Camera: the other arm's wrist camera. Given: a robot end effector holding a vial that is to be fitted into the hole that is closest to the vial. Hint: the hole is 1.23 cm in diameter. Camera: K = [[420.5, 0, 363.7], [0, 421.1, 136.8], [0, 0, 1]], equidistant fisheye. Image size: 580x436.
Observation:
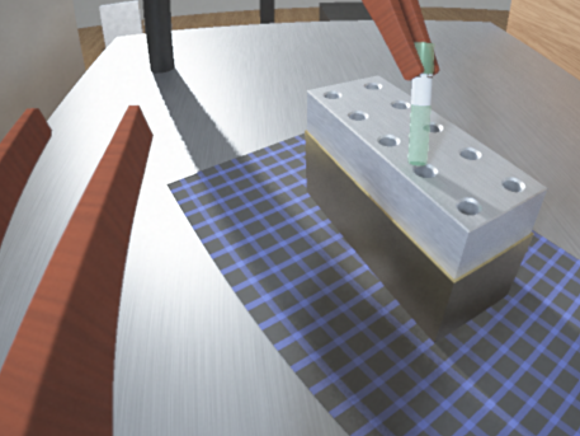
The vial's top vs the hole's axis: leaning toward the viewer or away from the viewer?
away

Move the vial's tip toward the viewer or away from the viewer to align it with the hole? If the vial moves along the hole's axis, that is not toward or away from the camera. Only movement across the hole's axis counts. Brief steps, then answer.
Tip at x=417, y=163, hole at x=425, y=170
Gap along the axis ≈ 2.7 mm
Pushed straight in, it lands at x=416, y=167
Its miss has a component of 2.2 px away from the viewer
Scale that way ≈ 0.96 px/mm
Offset = 2.2 / 0.96 = 2.3 mm
=> toward

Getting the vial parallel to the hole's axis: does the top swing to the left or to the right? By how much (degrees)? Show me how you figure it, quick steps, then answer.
Tip at x=417, y=163
50 mm back along its center line: x=422, y=79
If it were straight, that would be at x=428, y=86
The difference has a component of 6.9 px to the left
At about 1.79 px/mm, that's 6.9 / 1.79 = 3.9 mm
Its top leans asin(3.9 / 50) = 4° that way, so its tip points to the right
=> 4 deg right

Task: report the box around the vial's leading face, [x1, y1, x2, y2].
[408, 161, 426, 165]

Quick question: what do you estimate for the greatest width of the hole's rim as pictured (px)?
20

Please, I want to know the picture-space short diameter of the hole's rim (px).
12

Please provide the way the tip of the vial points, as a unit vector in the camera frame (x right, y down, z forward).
[-0.04, 0.98, 0.19]

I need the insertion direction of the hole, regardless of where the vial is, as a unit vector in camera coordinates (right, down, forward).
[-0.05, 0.85, 0.52]

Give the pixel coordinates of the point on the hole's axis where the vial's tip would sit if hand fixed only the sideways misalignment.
x=425, y=166
